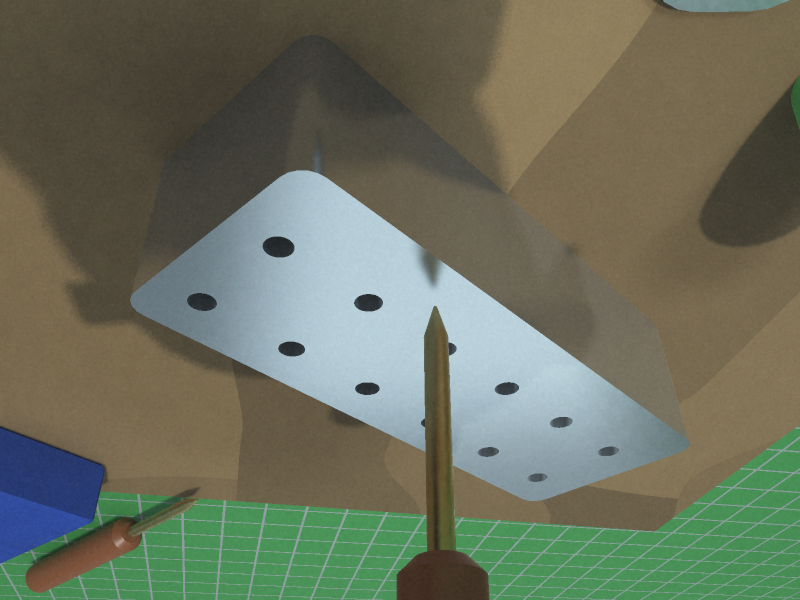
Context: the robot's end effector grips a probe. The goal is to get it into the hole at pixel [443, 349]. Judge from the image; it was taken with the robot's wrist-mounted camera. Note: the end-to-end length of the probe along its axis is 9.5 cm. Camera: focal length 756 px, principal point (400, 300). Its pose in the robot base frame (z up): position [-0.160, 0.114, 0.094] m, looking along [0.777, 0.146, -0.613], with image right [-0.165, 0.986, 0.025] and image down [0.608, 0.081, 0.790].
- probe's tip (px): (435, 306)
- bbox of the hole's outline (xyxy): [430, 341, 456, 356]
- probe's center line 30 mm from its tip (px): (440, 514)
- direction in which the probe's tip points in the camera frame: [0.01, -0.81, 0.58]
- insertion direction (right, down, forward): [-0.03, -0.79, 0.61]
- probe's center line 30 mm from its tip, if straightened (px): (449, 511)
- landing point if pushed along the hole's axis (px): (434, 296)
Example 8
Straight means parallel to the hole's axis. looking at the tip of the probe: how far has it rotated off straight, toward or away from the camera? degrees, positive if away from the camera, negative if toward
-2°
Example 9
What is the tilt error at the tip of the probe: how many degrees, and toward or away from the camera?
2° toward the camera
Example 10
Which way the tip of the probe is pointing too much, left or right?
It points too much to the right.
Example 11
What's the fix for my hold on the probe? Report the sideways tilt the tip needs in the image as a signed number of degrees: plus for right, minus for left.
-2°
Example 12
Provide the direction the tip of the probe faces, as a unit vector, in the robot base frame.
[-0.05, 0.02, -1.00]
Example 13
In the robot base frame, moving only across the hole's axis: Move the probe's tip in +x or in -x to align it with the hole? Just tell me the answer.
+x
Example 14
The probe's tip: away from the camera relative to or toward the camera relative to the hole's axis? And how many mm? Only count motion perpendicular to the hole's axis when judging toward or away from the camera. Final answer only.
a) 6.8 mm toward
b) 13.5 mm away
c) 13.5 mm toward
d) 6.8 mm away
c
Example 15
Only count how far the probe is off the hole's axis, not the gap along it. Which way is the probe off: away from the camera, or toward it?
toward
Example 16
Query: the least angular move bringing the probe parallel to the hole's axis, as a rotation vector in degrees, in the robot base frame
[-1, -3, 0]
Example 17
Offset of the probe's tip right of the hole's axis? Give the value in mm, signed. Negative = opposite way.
-0.8
